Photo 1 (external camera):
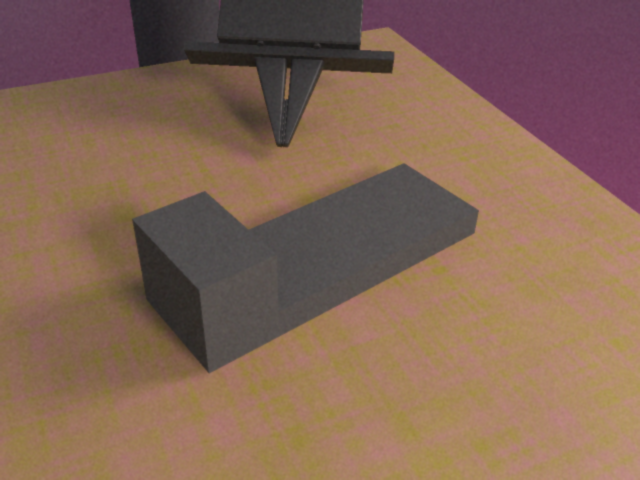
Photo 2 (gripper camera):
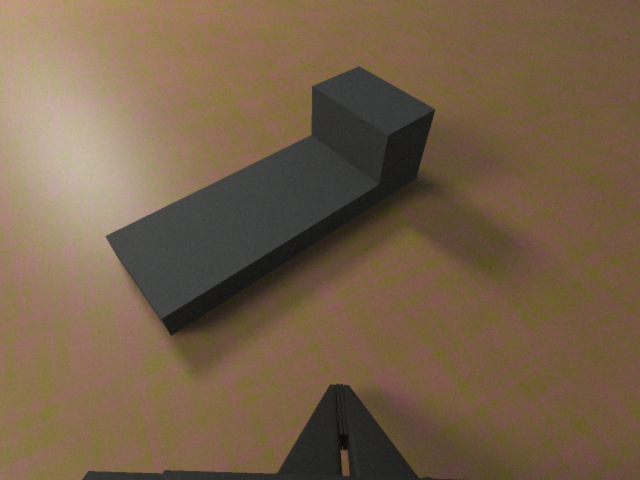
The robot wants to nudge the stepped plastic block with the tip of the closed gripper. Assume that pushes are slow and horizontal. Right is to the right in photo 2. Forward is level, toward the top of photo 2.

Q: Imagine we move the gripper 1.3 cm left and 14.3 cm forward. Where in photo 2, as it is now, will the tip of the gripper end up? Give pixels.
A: [309, 152]

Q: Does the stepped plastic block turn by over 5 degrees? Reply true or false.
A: false

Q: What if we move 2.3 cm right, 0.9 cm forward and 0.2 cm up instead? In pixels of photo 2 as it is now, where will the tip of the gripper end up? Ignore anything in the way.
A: [397, 366]

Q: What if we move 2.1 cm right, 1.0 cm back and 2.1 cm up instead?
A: [408, 401]

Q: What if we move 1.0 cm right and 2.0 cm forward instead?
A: [361, 342]

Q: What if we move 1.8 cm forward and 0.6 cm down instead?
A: [336, 352]
